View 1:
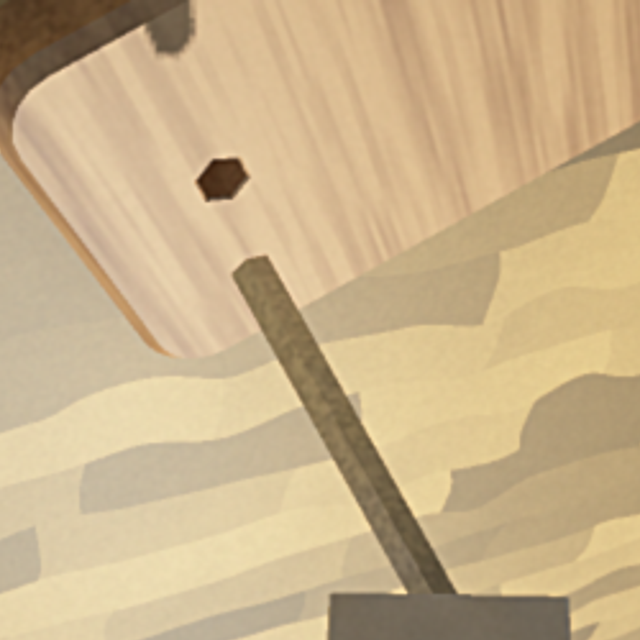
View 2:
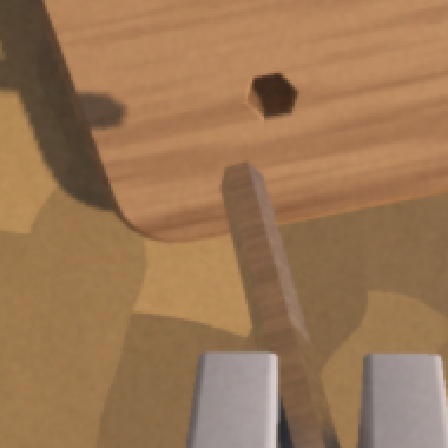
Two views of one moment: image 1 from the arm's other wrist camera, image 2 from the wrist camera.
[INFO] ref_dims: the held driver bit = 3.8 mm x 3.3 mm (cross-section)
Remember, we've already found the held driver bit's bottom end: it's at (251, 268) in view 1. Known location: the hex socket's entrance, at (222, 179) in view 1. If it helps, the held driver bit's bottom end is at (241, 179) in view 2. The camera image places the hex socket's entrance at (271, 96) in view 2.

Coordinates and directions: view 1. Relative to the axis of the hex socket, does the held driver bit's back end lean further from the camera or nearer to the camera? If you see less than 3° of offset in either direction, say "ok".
Further

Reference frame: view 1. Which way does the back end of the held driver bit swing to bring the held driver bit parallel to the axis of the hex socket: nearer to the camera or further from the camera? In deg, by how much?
Nearer, 10°

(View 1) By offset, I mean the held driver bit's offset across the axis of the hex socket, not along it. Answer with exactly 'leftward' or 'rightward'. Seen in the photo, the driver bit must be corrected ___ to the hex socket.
rightward

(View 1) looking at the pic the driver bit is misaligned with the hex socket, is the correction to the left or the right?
to the right

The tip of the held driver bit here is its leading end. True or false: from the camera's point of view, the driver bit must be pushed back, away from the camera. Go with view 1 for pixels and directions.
True

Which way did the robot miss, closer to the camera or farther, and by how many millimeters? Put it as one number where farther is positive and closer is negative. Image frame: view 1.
-2.6 mm

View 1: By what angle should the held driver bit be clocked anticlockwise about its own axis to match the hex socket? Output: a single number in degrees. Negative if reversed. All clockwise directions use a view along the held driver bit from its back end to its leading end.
0

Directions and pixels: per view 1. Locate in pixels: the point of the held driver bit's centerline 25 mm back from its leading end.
(400, 536)

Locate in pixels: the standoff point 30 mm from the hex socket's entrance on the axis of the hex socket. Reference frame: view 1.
(377, 454)

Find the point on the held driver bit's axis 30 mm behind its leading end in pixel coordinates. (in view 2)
(292, 379)

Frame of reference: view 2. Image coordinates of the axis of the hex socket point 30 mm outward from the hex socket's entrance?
(258, 279)

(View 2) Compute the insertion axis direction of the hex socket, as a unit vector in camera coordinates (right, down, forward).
[-0.02, -0.63, 0.78]

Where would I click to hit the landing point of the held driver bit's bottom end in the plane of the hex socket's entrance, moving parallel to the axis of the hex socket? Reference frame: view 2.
(247, 117)

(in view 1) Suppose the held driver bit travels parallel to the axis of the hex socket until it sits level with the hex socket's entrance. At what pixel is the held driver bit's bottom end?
(195, 167)
